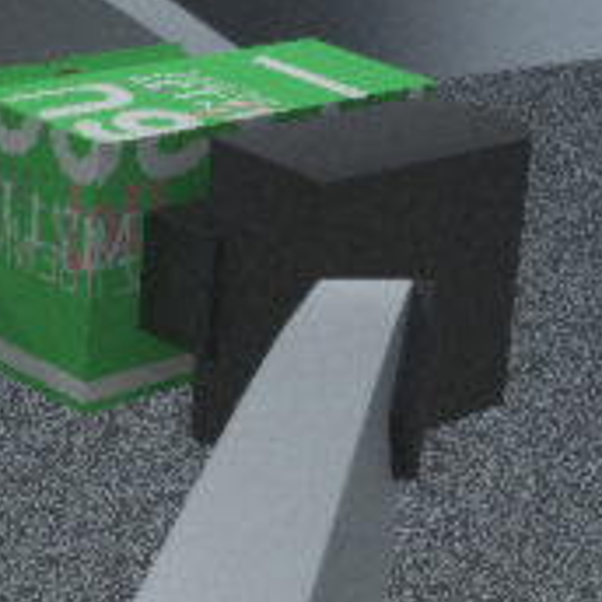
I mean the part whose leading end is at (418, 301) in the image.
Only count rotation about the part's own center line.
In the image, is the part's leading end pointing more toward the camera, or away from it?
Toward
